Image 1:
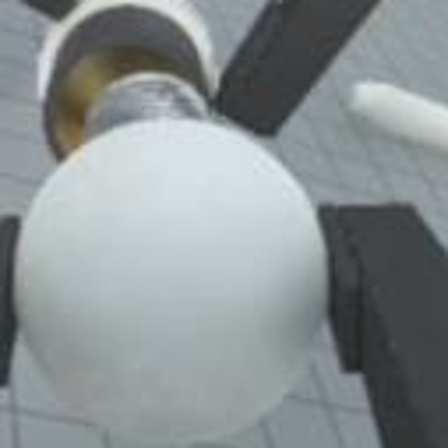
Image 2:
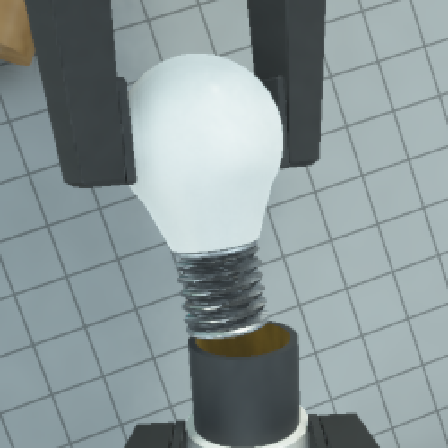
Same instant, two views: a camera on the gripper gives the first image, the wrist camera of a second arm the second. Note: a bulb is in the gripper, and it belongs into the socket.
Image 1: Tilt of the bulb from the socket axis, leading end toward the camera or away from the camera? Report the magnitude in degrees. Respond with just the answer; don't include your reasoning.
toward, 6 deg
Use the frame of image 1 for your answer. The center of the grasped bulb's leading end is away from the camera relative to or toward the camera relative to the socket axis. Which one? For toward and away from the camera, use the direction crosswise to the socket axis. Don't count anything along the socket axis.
away
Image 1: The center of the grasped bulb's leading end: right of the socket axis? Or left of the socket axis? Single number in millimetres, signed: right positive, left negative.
+2.2
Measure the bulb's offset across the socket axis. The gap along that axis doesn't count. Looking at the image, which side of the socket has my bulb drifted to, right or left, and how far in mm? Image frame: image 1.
Right, 2.2 mm
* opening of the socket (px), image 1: (127, 115)
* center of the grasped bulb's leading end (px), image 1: (148, 131)
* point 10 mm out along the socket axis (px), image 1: (126, 145)
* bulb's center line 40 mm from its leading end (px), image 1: (182, 345)
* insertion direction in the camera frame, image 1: [-0.02, -0.14, 0.99]
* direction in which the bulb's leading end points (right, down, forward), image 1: [-0.07, -0.24, 0.97]
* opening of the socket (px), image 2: (243, 338)
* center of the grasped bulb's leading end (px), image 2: (227, 326)
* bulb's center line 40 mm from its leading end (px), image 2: (189, 73)
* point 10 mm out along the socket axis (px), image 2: (240, 279)
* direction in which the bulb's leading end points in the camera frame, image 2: [0.14, 0.97, 0.21]
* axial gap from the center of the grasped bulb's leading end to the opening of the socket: 2.2 mm
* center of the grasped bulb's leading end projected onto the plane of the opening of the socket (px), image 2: (228, 339)
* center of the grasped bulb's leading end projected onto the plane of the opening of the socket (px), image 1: (147, 125)
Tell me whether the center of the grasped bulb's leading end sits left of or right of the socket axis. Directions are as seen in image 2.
left
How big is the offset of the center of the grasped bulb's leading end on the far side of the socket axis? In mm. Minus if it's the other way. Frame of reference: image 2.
-0.2
